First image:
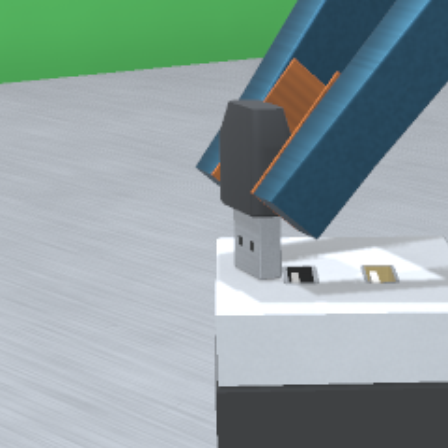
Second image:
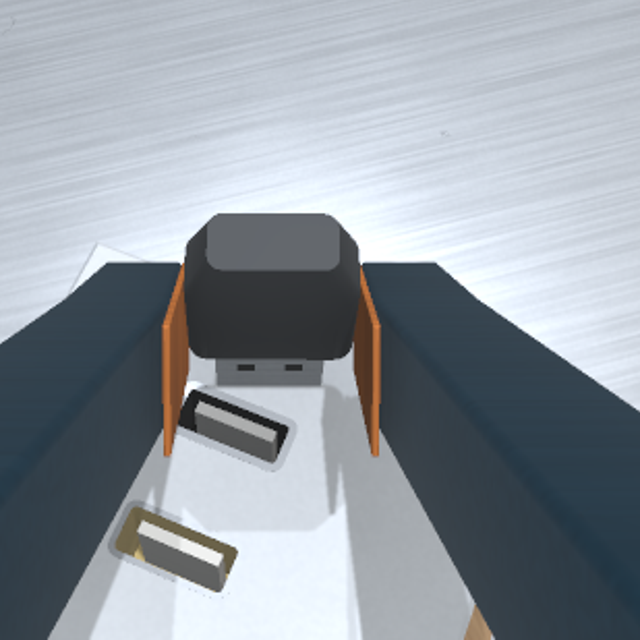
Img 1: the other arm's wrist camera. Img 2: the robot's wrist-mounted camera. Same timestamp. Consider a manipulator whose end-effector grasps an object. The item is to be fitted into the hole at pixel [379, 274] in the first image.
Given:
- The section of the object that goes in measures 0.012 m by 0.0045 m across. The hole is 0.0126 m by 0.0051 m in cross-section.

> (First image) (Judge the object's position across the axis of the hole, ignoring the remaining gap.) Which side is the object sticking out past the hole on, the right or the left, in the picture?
left
